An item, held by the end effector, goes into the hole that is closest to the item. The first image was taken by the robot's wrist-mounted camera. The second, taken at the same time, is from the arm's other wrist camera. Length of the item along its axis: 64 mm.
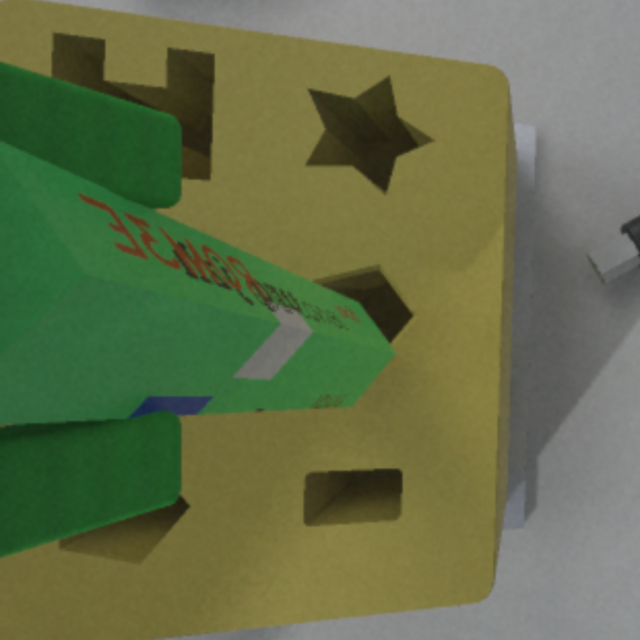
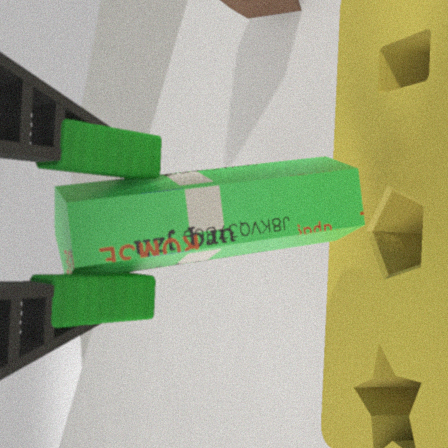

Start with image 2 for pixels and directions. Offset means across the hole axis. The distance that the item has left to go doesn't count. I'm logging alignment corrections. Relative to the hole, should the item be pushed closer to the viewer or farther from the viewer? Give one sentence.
It should be pushed closer to the viewer.
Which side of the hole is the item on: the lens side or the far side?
the far side
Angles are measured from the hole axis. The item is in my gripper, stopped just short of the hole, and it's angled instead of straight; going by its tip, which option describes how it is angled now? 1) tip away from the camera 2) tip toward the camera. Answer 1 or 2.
1
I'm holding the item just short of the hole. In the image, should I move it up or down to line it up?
down
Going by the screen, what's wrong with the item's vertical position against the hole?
It's high
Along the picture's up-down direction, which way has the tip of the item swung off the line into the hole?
Upward
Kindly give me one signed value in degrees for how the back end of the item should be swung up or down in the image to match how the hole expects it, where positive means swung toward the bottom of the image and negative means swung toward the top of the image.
-9.6°
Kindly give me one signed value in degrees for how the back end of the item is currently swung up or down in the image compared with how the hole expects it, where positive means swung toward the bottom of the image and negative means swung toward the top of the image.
+9.6°
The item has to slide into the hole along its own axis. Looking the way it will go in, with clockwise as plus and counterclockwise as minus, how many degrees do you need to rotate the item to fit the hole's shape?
+1.7°
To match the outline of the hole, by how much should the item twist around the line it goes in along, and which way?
Clockwise, 1.7°.
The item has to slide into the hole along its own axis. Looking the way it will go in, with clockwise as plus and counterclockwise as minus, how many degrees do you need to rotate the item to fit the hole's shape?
+1.7°
